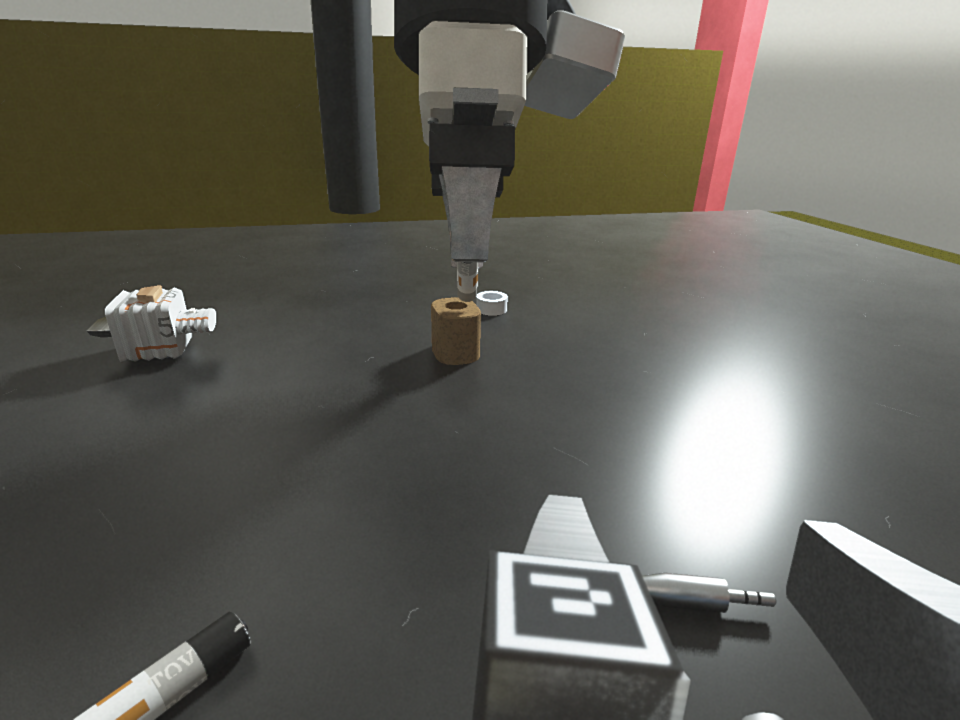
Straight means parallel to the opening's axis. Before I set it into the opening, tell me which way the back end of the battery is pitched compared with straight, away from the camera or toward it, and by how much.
Toward the camera by 35°

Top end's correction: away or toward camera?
away

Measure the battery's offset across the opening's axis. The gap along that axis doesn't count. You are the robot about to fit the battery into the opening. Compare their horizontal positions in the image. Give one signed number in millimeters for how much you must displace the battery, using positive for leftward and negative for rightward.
+6.1 mm

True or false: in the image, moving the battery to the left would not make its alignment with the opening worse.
True

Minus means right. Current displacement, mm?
-6.1 mm
